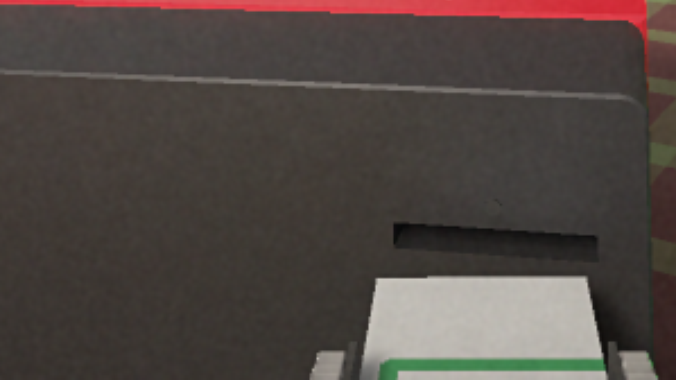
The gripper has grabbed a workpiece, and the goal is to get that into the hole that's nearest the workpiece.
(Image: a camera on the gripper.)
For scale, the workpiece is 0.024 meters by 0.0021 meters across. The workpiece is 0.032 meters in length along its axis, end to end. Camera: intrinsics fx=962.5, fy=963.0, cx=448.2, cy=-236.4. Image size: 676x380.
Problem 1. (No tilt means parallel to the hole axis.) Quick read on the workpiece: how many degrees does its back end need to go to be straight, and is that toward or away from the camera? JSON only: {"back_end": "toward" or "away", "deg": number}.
{"back_end": "away", "deg": 3}
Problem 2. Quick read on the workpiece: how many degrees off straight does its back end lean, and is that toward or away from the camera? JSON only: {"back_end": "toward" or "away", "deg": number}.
{"back_end": "toward", "deg": 3}
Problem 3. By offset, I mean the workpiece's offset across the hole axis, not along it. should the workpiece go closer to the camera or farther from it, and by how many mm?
closer to the camera, 2 mm
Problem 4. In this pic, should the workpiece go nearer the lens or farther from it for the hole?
Nearer
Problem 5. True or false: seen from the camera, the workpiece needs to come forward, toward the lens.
True
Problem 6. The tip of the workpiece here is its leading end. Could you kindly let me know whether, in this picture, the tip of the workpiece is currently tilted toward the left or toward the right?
The tip is tilted toward the left.
